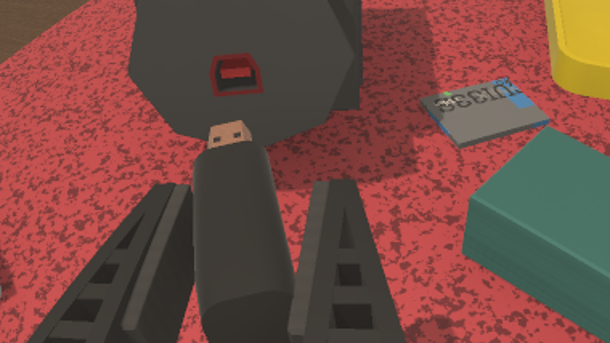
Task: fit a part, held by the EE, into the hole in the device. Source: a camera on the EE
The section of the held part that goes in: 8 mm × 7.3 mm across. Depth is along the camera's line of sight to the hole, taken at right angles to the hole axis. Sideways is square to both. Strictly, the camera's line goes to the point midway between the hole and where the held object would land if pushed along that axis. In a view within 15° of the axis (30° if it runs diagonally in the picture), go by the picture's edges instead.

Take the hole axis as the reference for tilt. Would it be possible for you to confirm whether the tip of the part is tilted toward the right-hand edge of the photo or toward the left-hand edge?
It is tilted toward the left-hand edge.

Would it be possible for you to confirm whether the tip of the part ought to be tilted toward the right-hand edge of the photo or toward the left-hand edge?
It ought to be tilted toward the right-hand edge.

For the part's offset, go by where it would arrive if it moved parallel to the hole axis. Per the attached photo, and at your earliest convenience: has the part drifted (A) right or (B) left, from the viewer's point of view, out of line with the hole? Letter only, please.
A

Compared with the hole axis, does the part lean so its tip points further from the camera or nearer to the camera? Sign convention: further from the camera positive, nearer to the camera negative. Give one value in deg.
13

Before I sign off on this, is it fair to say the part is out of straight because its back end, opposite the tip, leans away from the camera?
No
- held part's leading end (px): (229, 140)
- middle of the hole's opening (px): (235, 74)
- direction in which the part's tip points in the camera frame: [-0.31, -0.63, 0.71]
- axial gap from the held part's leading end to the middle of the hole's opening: 22.3 mm
